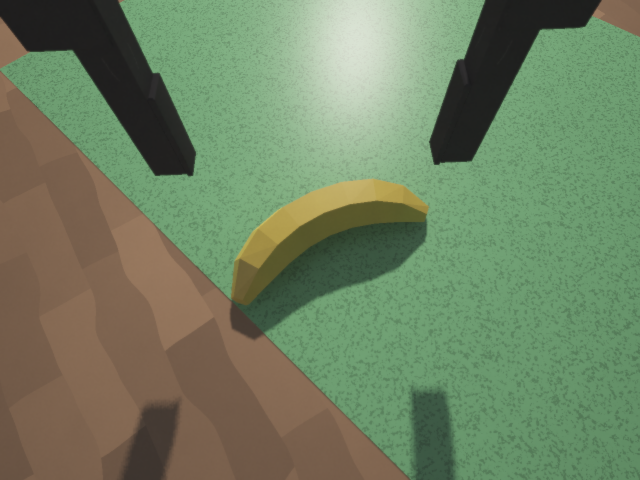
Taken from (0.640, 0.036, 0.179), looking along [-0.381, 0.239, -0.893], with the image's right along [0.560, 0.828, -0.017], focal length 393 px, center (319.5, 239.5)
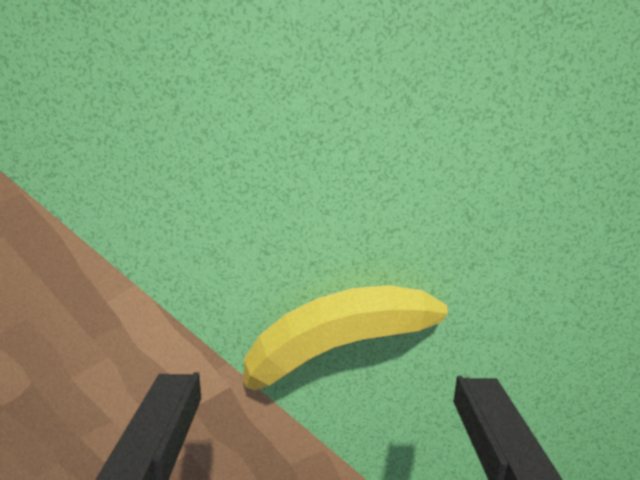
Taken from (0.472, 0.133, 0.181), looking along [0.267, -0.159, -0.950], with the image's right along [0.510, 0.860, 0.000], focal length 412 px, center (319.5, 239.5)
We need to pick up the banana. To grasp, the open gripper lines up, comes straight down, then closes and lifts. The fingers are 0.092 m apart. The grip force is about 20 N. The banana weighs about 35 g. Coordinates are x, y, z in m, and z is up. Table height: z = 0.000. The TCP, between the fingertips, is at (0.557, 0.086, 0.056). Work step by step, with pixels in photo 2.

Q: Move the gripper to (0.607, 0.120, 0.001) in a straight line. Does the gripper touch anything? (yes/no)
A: Path of the gripper's tip: (327, 386) to (432, 360)
Height above the table: 0.056 m to 0.001 m
After 0.051 m, a finger hits the banana at (298, 356).
Answer: yes
